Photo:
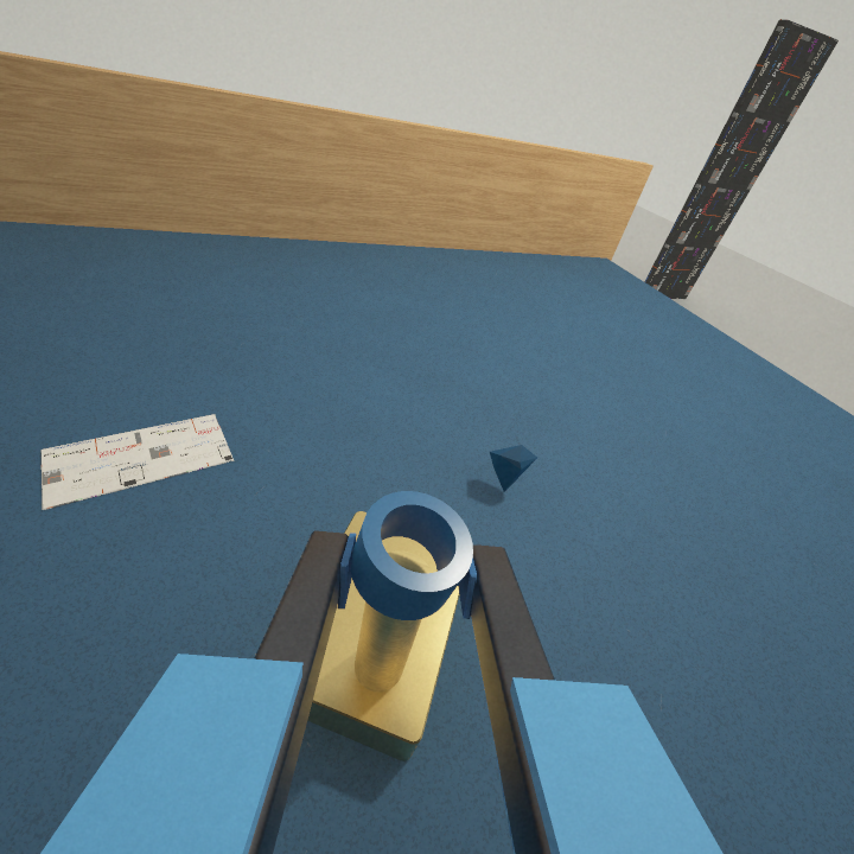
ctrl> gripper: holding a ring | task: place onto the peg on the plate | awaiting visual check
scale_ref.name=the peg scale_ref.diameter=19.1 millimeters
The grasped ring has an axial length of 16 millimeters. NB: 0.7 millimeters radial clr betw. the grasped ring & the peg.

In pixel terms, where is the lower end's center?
(402, 568)
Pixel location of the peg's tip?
(402, 578)
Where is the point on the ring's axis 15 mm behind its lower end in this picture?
(418, 538)
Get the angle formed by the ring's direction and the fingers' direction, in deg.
64°
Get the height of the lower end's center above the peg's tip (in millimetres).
8.2 mm
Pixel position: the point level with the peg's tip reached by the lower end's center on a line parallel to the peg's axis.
(398, 583)
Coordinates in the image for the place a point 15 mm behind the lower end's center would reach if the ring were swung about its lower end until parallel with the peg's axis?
(411, 536)
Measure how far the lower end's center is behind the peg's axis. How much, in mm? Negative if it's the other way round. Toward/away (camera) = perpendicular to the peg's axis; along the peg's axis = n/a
-1.7
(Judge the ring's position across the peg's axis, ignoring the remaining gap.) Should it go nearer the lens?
No
